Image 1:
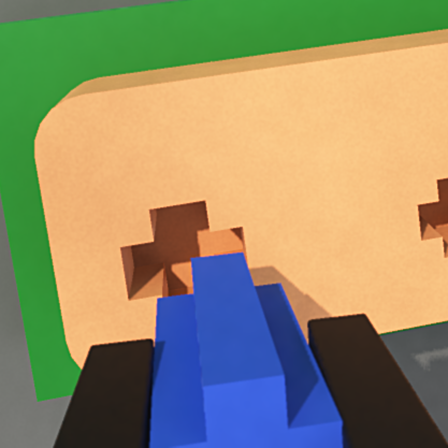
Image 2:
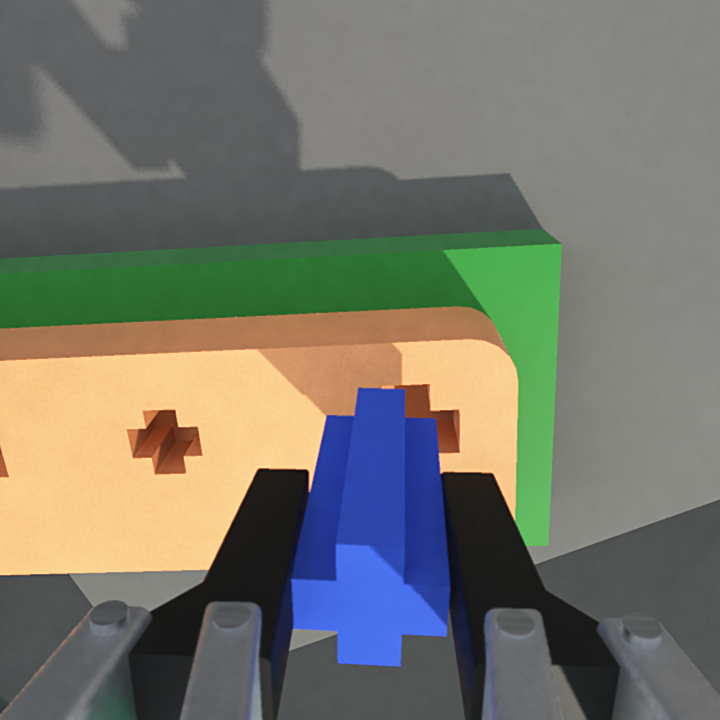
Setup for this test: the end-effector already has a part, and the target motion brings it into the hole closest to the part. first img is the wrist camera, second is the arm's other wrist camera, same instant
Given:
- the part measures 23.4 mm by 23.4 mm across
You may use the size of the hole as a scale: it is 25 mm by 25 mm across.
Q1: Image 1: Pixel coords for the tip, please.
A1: (221, 315)
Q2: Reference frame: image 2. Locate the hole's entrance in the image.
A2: (406, 433)
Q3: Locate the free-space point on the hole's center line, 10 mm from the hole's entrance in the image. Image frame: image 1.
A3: (186, 283)
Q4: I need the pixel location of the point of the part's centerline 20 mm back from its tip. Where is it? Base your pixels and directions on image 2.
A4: (377, 490)
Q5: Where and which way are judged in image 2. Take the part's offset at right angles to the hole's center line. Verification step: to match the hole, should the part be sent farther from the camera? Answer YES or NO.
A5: YES
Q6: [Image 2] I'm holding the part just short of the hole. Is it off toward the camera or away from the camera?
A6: It's off toward the camera.
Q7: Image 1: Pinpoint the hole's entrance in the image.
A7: (186, 263)
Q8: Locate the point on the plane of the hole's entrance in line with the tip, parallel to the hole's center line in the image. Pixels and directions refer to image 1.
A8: (218, 287)
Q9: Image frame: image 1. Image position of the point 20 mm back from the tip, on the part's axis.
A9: (230, 363)
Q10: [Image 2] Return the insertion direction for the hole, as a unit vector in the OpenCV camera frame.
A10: [0.04, -0.36, 0.93]
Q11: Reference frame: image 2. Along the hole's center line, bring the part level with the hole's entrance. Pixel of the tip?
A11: (381, 410)
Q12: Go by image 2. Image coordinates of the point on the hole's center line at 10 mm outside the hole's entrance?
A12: (408, 453)
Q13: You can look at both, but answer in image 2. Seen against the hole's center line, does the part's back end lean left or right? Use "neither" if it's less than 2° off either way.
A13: neither
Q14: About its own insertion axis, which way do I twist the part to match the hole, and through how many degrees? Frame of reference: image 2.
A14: Counterclockwise, through 4 degrees.
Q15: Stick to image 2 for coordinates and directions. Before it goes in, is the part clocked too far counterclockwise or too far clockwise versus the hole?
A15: clockwise
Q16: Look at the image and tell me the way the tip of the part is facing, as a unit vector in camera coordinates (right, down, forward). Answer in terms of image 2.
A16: [0.06, -0.41, 0.91]
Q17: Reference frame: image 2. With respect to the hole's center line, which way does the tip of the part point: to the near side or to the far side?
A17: near side
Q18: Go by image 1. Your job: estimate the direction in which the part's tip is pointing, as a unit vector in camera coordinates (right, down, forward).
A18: [-0.16, -0.04, 0.99]
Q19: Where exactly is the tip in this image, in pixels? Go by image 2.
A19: (380, 436)
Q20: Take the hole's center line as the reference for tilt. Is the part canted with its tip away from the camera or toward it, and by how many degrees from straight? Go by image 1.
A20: Tip away from the camera, 4°
